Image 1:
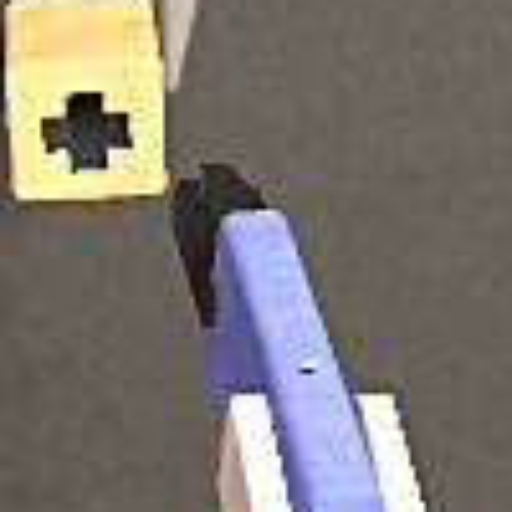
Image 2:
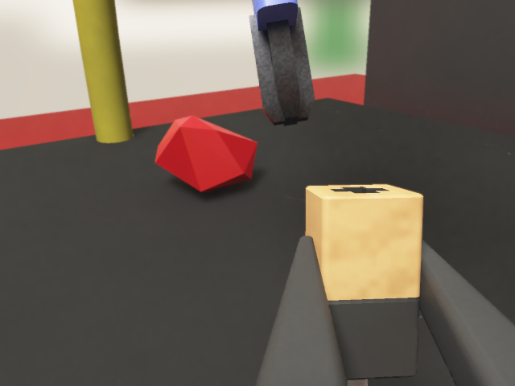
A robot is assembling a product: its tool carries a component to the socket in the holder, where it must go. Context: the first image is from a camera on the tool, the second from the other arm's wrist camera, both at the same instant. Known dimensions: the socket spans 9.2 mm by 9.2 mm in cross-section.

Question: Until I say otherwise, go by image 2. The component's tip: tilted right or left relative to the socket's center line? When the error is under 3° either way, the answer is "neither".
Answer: Right
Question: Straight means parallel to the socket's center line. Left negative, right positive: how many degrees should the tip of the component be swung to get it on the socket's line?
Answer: -9.4°
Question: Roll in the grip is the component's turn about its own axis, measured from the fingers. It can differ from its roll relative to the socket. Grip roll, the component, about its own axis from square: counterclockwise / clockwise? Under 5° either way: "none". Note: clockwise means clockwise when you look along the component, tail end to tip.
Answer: none
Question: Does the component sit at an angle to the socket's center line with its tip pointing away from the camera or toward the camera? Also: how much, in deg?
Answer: Toward, 9.3°
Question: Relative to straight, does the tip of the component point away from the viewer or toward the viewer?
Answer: toward
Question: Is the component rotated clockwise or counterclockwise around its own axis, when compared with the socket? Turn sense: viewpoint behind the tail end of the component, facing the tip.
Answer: Clockwise
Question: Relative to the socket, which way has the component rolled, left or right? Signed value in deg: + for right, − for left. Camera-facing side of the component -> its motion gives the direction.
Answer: -4.9
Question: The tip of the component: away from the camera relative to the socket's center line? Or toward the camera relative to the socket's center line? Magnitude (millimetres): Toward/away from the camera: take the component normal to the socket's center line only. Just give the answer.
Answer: Toward, 2.1 mm
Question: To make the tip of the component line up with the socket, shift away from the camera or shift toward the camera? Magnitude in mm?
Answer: Away, 2.1 mm
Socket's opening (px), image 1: (86, 132)
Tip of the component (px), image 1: (208, 186)
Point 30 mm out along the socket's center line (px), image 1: (97, 279)
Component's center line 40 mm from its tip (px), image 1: (299, 473)
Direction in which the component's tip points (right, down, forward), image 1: [-0.06, -0.73, 0.68]
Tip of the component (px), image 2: (290, 121)
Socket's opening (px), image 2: (359, 189)
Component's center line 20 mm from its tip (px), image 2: (273, 10)
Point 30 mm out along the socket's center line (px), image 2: (362, 13)
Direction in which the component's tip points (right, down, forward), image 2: [0.15, 0.99, -0.06]
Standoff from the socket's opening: 12.1 mm
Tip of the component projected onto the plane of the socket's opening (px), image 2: (291, 190)
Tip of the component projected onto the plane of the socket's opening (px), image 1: (198, 131)
